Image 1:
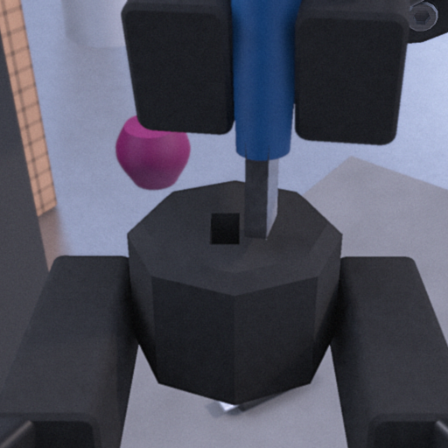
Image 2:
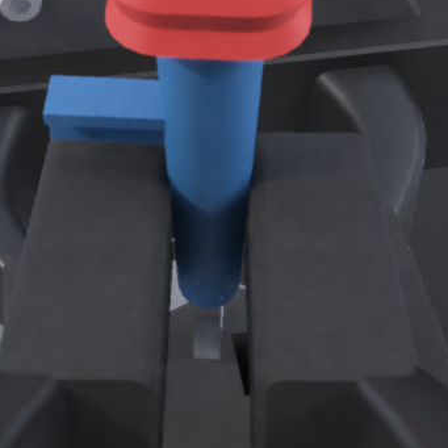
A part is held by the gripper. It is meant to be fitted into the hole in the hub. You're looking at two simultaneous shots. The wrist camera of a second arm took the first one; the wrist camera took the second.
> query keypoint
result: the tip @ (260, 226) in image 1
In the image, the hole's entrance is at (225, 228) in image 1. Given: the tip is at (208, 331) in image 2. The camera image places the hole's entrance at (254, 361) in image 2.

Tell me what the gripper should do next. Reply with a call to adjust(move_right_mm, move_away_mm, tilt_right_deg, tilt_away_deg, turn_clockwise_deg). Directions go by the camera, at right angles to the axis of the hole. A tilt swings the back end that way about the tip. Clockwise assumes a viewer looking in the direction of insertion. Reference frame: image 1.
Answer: adjust(-3.8, 2.7, 0, -4, -13)

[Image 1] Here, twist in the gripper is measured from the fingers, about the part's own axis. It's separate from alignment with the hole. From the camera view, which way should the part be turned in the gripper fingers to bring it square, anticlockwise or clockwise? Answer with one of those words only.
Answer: anticlockwise

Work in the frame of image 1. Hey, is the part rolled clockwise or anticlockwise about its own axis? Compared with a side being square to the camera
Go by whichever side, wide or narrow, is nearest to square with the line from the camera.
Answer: Clockwise
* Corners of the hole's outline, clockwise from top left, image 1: (211, 213), (239, 213), (239, 244), (209, 244)
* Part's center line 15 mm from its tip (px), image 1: (264, 84)
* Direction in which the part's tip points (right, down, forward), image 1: [-0.01, 0.89, 0.46]
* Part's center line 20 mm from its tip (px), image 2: (209, 191)
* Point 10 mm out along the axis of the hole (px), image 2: (257, 291)
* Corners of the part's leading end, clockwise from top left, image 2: (198, 303), (223, 304), (219, 360), (193, 359)
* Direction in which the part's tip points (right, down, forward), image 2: [-0.02, 0.69, 0.73]
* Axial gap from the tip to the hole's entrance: 1.8 mm
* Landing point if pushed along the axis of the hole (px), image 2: (208, 343)
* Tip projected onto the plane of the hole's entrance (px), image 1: (260, 241)
